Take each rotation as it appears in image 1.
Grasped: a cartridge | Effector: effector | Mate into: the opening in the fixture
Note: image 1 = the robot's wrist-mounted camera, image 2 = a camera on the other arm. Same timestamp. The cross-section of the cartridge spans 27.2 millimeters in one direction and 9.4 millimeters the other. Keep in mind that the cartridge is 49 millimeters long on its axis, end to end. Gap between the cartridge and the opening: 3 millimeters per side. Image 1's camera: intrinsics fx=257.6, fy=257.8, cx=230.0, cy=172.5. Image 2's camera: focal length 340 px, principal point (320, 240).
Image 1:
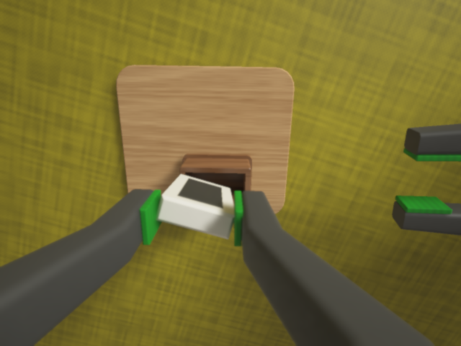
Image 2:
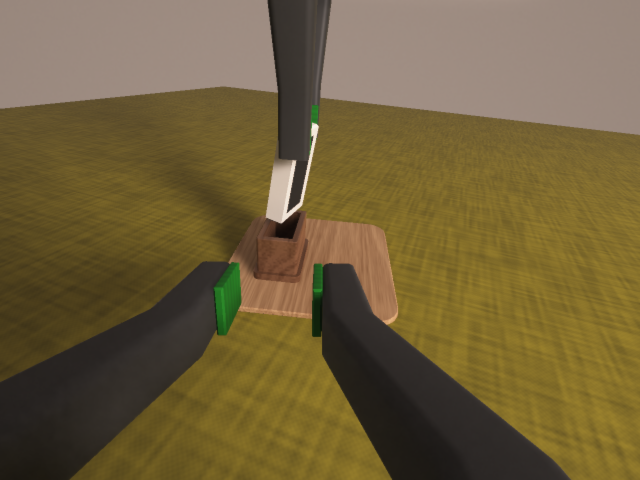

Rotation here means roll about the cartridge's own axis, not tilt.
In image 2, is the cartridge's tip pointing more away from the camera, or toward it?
Away

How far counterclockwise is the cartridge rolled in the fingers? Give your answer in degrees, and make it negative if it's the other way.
-16
